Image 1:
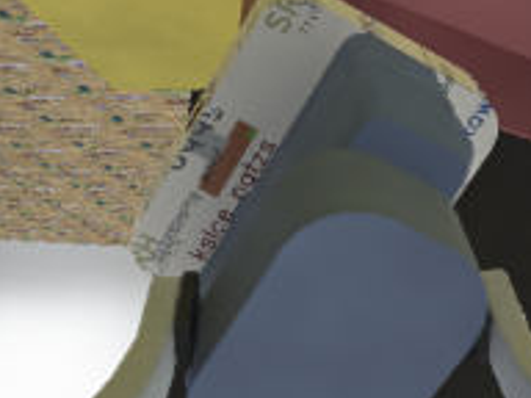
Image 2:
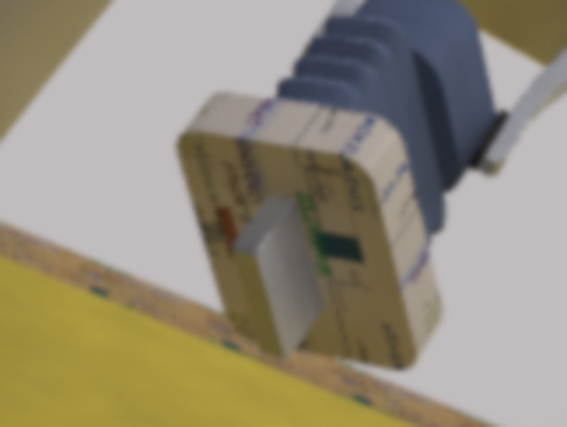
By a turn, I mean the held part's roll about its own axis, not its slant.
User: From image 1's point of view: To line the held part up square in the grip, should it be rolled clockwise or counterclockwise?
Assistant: Counterclockwise

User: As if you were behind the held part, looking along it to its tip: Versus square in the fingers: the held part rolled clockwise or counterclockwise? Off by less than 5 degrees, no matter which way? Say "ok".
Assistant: Clockwise

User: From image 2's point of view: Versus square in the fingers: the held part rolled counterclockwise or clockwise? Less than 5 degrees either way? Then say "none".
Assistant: Counterclockwise
